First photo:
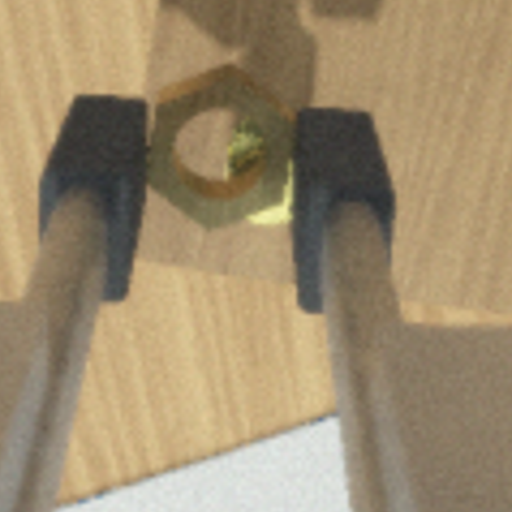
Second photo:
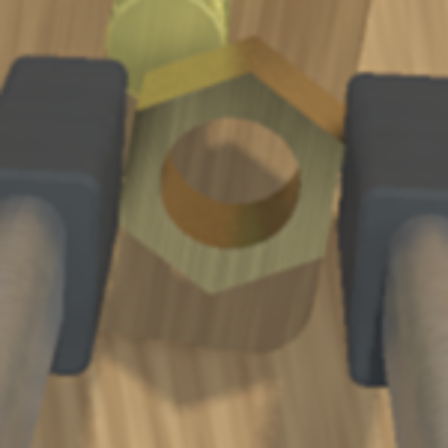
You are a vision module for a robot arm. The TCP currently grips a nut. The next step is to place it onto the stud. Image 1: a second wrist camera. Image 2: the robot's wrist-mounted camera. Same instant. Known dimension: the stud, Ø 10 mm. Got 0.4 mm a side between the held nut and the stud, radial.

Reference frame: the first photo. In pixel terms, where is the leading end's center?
(219, 136)

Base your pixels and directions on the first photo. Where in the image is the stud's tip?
(267, 188)

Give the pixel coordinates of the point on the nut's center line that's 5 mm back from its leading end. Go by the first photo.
(220, 147)

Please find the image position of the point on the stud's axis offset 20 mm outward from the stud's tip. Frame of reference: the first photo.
(270, 251)

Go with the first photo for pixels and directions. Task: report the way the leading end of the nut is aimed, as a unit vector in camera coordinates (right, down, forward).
[-0.10, -0.13, 0.99]

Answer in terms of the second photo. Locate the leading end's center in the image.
(236, 141)

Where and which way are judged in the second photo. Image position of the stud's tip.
(165, 48)

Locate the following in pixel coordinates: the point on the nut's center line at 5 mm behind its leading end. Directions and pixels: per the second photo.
(232, 166)

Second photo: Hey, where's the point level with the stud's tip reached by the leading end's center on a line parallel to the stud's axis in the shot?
(236, 134)

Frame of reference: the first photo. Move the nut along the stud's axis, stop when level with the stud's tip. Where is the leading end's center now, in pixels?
(219, 132)

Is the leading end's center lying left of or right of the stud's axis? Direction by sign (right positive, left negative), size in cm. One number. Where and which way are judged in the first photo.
-0.57

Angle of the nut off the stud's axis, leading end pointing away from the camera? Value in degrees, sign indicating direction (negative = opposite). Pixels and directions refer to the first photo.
3

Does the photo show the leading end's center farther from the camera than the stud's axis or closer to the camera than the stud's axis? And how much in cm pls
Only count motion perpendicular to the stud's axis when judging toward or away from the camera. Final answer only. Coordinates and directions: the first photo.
Closer, 0.72 cm

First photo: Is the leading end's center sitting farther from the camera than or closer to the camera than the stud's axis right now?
Closer
